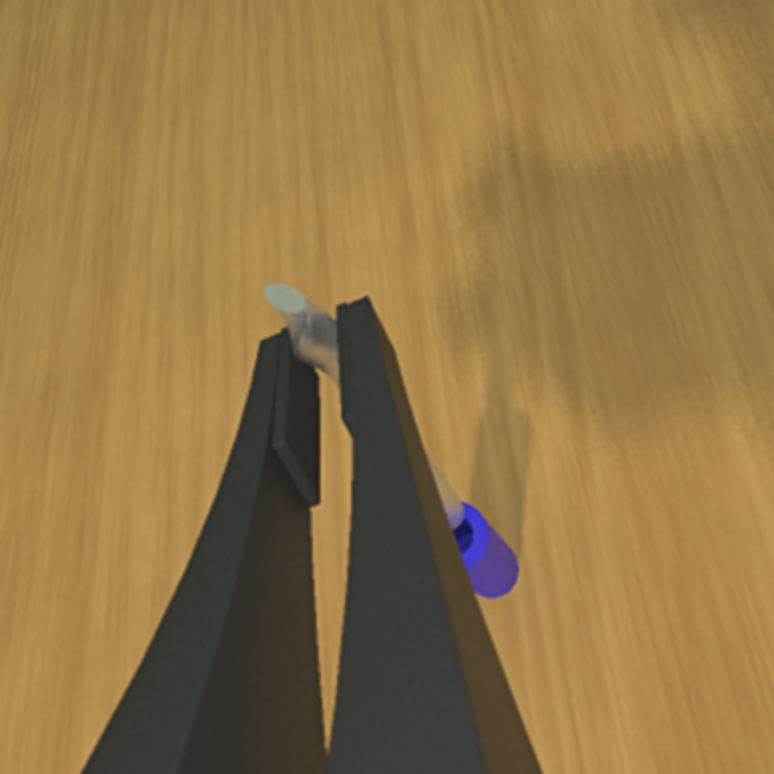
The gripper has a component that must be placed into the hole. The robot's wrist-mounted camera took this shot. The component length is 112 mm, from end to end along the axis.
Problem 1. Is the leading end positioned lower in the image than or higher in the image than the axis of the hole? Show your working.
Leading end at (446, 513), hole at (453, 534)
Gap along the axis ≈ 2.6 mm
Pushed straight in, it lands at (448, 515)
Its miss has a component of 19.5 px up in the image
Scale that way ≈ 3.6 px/mm
Offset = 19.5 / 3.6 = 5.4 mm
Answer: Higher

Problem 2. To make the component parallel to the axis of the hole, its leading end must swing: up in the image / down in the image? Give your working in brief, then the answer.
Leading end at (446, 513)
50 mm back along its center line: (390, 439)
If it were straight, that would be at (399, 467)
The difference has a component of 29.5 px up in the image
At about 4.14 px/mm, that's 29.5 / 4.14 = 7.1 mm
Its back end leans asin(7.1 / 50) = 8° that way, so its leading end points down in the image
Answer: Up

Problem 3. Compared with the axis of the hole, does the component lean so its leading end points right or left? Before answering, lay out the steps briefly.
Leading end at (446, 513)
50 mm back along its center line: (390, 439)
If it were straight, that would be at (399, 467)
The difference has a component of 7.8 px left
At about 4.08 px/mm, that's 7.8 / 4.08 = 1.9 mm
Its back end leans asin(1.9 / 50) = 2° that way, so its leading end points right
Answer: Right

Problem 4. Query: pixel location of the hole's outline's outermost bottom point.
(455, 555)

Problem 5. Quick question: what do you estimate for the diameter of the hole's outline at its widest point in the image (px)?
41 px

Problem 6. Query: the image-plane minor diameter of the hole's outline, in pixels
39 px

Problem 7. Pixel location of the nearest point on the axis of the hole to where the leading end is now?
(451, 533)
